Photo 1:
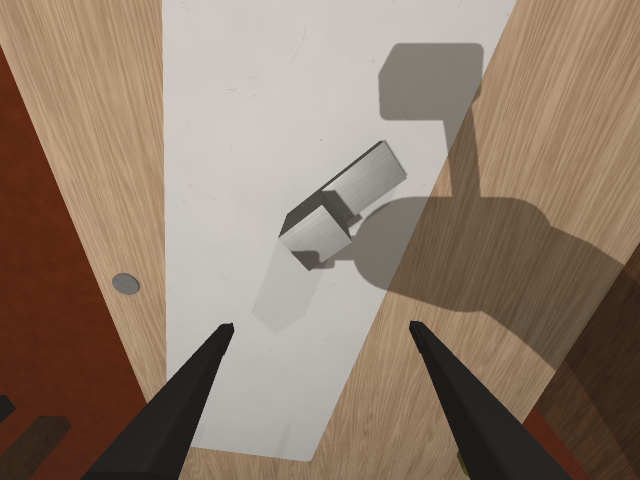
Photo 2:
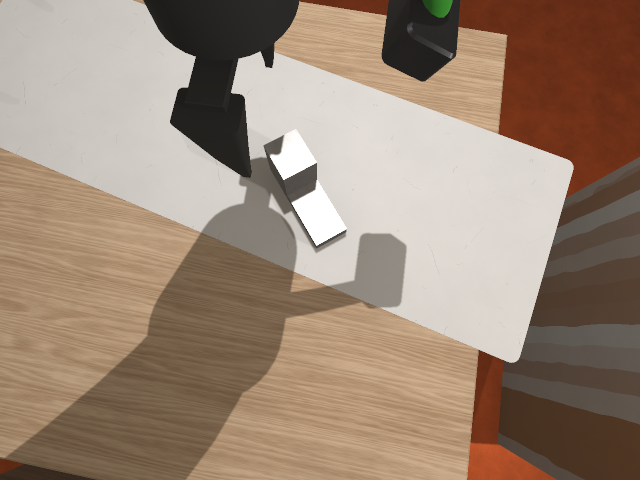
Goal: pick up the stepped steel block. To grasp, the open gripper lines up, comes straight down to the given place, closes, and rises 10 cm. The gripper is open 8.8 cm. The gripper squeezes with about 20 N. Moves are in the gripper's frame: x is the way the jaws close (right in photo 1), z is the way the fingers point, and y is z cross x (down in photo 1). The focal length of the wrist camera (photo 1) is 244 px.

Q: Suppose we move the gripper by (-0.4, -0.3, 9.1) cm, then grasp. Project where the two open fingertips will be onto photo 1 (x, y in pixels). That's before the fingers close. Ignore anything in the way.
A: (262, 243) and (368, 241)

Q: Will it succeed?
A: No.
